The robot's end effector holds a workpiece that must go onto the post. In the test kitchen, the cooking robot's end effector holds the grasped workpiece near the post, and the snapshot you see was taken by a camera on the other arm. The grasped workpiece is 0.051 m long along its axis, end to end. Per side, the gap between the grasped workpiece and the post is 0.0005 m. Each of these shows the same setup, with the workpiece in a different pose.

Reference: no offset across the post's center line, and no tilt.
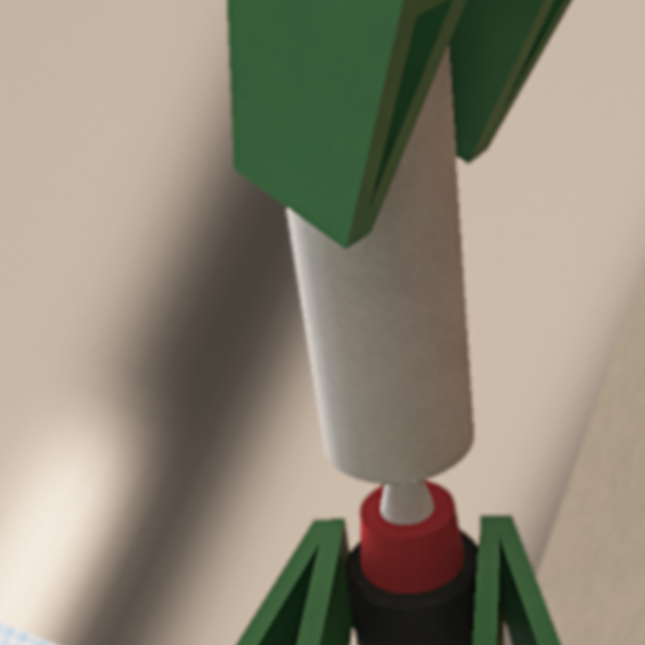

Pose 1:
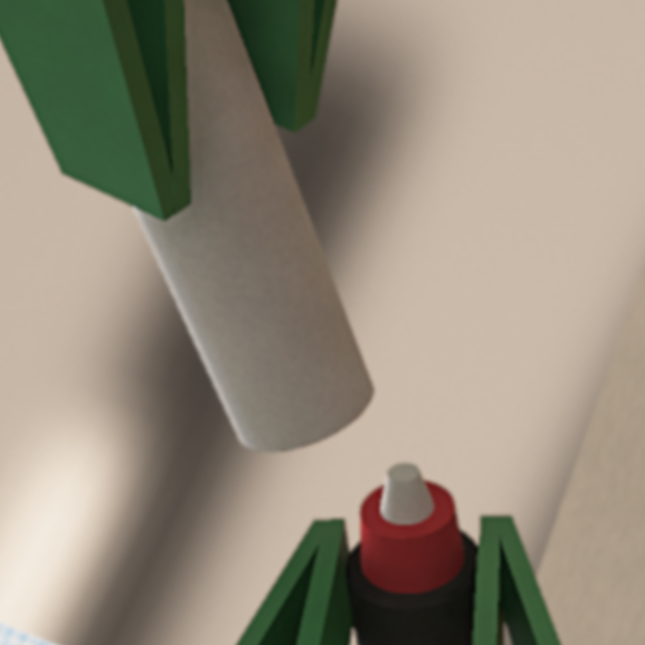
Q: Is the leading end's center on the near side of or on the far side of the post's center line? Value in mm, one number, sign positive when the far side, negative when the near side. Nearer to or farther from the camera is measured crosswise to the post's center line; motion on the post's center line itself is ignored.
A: 8.7
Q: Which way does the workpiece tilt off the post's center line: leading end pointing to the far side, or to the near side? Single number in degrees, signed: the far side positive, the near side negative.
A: -6
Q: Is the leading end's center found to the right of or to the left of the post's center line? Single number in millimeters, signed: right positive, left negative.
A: -9.5
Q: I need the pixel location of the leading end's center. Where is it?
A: (307, 412)
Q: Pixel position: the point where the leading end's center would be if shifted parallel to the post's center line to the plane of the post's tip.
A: (311, 438)

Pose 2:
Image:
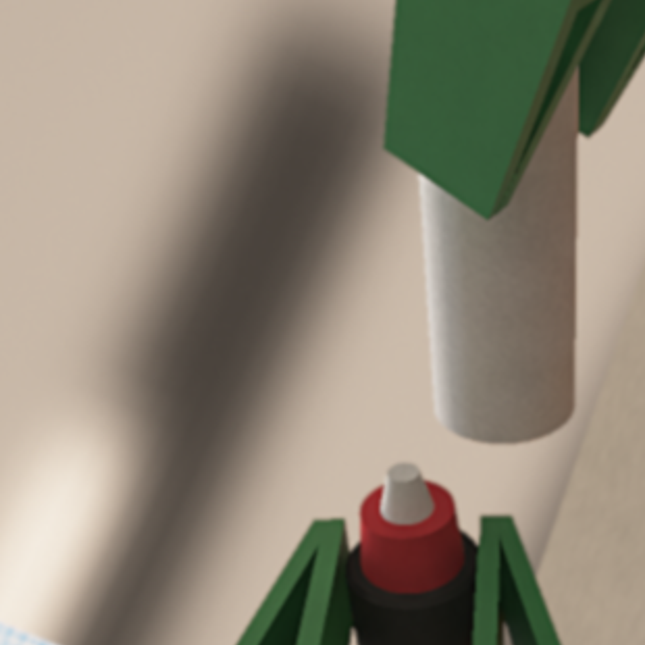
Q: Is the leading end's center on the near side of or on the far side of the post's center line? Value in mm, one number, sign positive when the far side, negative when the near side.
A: 9.5
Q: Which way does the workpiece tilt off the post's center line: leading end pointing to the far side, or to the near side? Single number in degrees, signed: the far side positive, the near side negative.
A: -2
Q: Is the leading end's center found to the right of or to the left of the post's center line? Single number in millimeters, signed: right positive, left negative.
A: 11.8
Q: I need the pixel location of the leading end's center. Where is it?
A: (504, 407)
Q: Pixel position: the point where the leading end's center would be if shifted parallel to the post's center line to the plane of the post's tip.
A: (505, 414)

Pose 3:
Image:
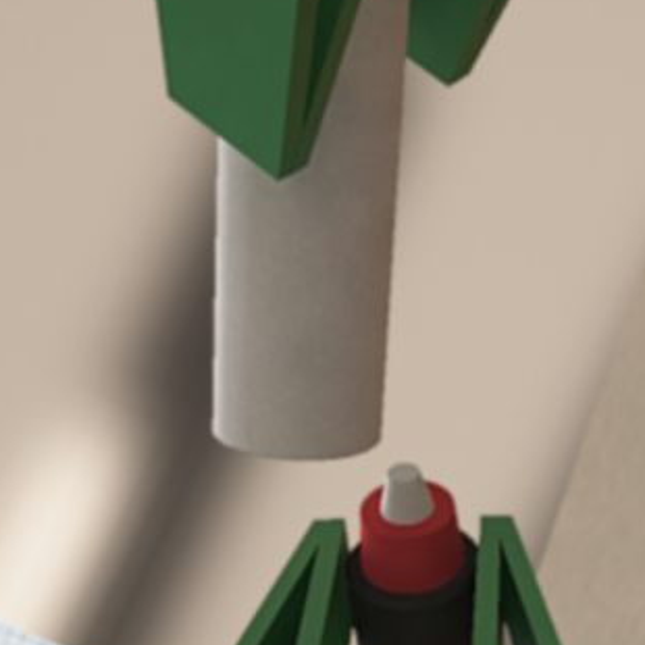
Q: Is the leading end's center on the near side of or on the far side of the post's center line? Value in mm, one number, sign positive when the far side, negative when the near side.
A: -8.6
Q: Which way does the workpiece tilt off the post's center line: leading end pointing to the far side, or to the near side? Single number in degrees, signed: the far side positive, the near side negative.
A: -17
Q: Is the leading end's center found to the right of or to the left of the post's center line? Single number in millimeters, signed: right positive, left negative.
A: -10.0
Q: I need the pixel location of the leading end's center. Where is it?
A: (298, 435)
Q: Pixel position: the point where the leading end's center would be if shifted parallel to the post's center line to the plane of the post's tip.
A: (315, 534)

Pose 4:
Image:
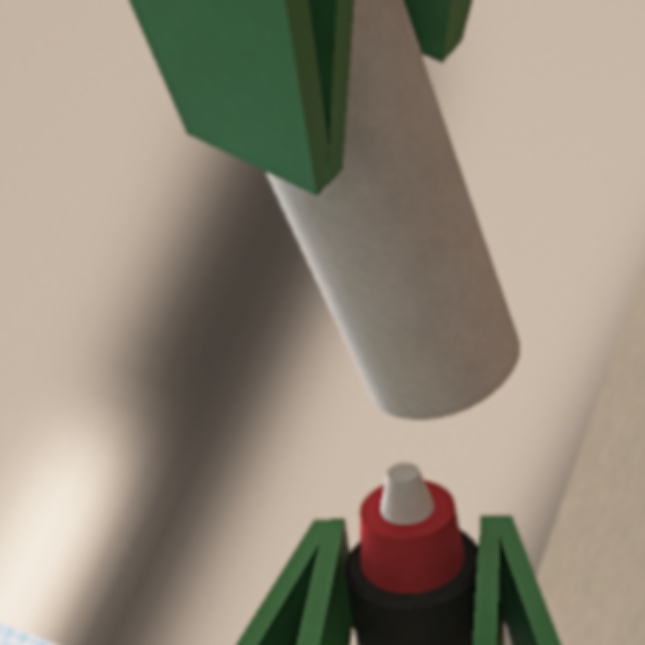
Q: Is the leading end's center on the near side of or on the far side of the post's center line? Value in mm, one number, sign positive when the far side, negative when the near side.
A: -2.0
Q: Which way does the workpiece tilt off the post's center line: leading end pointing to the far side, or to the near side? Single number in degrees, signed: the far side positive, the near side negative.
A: 6
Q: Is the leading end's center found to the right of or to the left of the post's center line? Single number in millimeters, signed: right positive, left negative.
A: 5.3
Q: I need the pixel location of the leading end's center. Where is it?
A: (444, 367)
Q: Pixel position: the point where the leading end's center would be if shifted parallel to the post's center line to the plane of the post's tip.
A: (453, 478)

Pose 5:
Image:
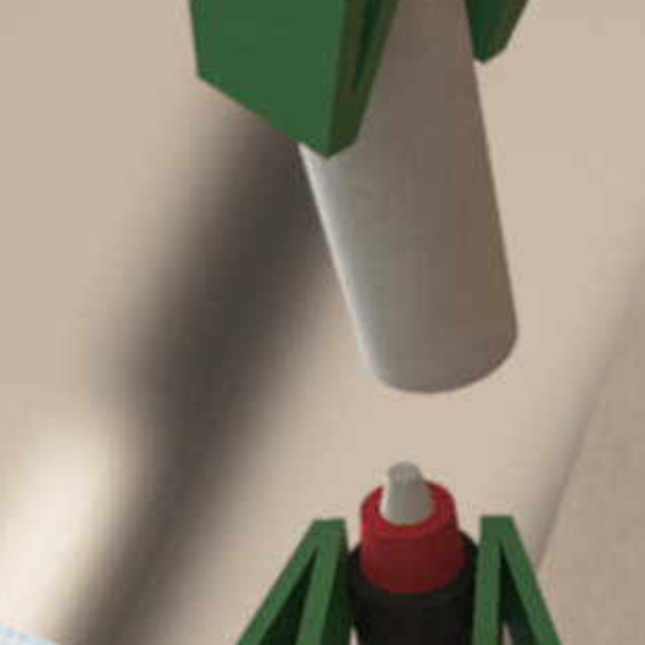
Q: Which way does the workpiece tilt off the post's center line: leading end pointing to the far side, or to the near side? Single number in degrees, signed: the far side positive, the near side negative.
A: 11
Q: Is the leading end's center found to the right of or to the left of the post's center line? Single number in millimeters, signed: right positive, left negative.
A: 5.2
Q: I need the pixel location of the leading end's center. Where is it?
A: (440, 339)
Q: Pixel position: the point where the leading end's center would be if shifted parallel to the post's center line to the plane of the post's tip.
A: (450, 467)

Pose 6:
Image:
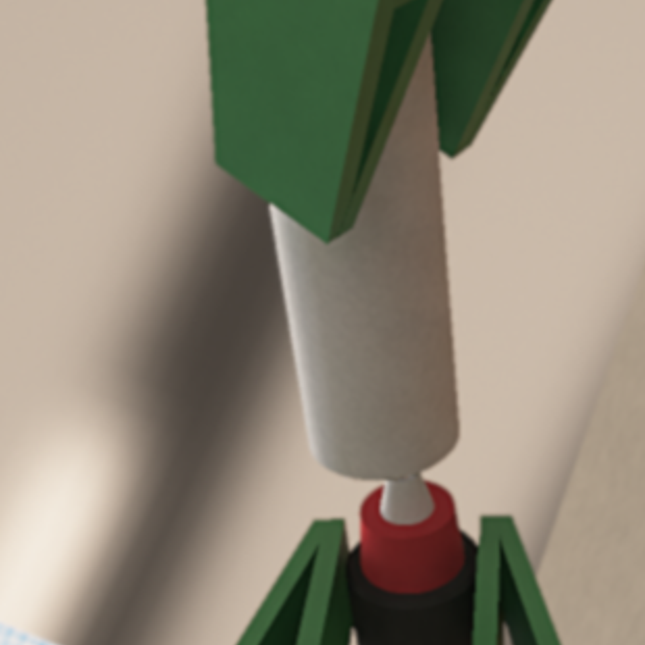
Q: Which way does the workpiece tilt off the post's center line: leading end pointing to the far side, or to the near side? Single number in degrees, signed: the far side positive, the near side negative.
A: 0
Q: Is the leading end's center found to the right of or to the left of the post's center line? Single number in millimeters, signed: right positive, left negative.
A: -1.5
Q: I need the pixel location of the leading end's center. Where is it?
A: (385, 437)
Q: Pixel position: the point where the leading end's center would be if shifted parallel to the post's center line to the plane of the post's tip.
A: (389, 472)

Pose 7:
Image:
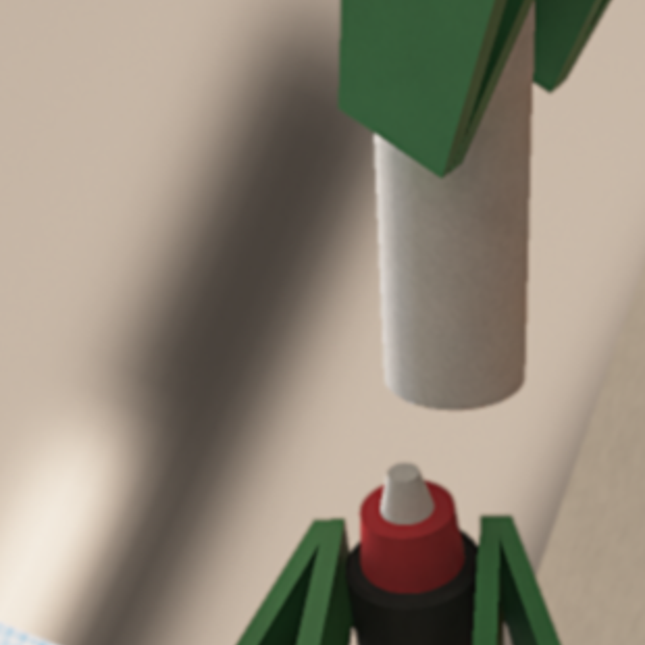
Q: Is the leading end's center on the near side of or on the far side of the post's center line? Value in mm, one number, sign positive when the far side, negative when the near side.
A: 11.5
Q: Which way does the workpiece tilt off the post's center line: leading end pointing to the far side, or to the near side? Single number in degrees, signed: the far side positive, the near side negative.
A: -5
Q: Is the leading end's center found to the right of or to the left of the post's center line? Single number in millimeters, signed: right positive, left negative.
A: 6.7
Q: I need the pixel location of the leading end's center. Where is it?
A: (455, 378)
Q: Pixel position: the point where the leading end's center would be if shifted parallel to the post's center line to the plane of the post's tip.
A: (457, 408)
